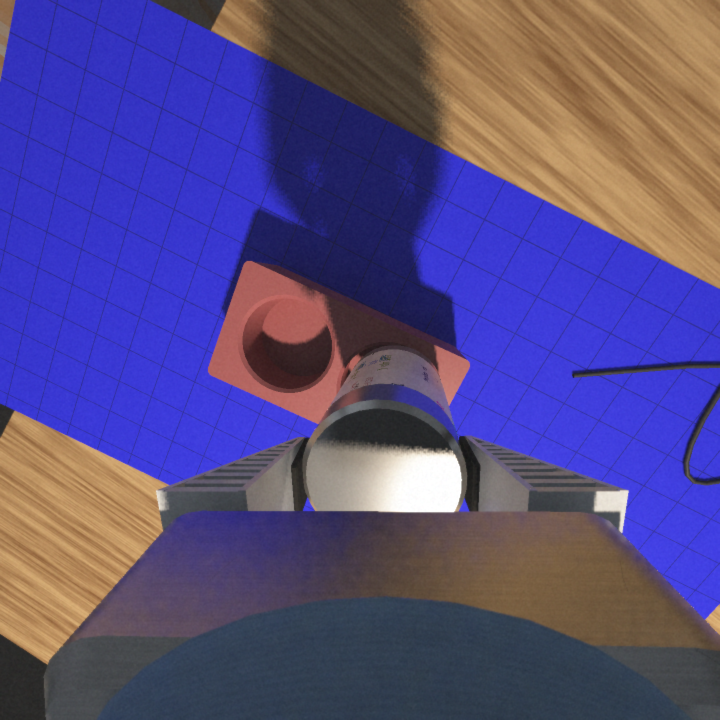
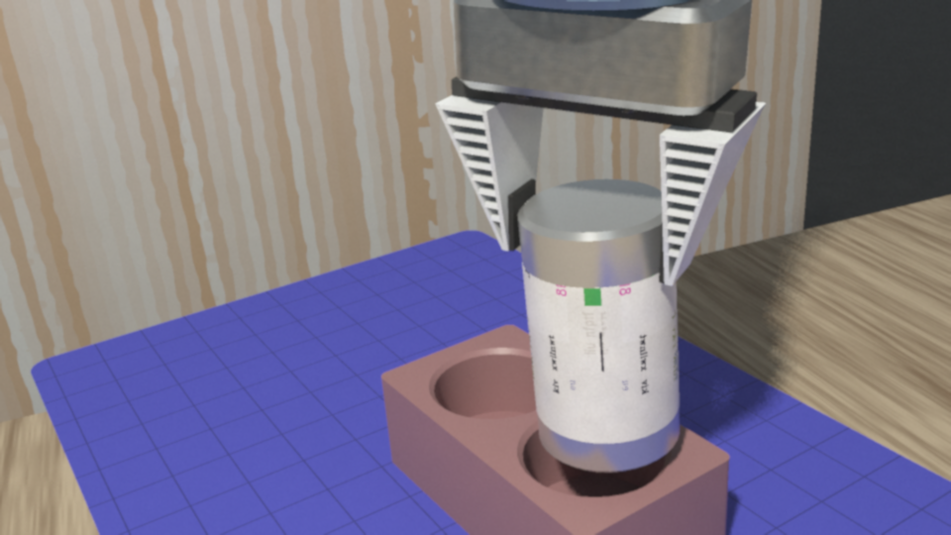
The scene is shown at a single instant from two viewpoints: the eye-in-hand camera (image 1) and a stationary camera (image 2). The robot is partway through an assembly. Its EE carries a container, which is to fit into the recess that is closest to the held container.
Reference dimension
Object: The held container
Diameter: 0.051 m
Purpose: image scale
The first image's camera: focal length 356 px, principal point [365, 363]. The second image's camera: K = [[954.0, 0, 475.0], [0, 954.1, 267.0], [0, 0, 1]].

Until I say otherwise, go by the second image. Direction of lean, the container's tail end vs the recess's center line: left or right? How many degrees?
2° left

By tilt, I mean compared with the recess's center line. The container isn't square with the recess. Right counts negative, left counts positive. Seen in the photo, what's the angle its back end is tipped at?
2°
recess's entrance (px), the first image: [385, 390]
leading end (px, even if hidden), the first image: [394, 390]
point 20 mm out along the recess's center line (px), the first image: [384, 402]
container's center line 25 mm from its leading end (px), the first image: [392, 406]
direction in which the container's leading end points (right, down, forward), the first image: [0.12, -0.23, 0.96]
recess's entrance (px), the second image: [593, 448]
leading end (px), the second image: [608, 432]
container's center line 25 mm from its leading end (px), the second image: [605, 374]
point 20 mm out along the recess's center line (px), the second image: [592, 402]
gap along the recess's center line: 0.70 cm
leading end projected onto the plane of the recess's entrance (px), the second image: [608, 448]
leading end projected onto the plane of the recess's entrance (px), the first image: [394, 386]

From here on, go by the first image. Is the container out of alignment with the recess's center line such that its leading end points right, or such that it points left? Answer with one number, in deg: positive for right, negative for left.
2

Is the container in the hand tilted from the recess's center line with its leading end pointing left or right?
right
